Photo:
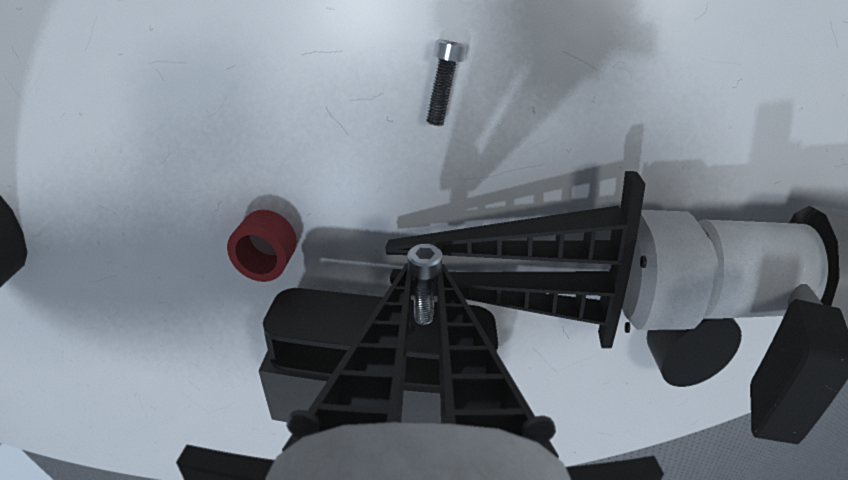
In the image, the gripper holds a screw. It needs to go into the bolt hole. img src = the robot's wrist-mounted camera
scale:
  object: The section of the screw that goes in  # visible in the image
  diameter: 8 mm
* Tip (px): (423, 317)
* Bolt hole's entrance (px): (405, 328)
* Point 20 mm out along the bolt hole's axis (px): (407, 291)

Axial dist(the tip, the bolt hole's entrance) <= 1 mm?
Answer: No
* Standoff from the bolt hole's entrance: 11.2 mm
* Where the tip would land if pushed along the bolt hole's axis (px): (421, 337)
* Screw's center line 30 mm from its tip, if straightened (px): (429, 256)

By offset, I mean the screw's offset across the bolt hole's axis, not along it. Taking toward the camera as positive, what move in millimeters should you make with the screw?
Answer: -5.2 mm

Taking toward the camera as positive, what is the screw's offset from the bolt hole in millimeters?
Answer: 5.2 mm

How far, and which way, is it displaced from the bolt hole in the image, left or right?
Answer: 7.3 mm right

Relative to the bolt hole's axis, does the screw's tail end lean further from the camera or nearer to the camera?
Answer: Nearer

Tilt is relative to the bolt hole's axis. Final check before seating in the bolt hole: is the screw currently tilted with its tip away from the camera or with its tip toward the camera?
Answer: It is tilted with its tip 9° away from the camera.

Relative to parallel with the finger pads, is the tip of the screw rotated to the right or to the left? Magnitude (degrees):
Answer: 0°
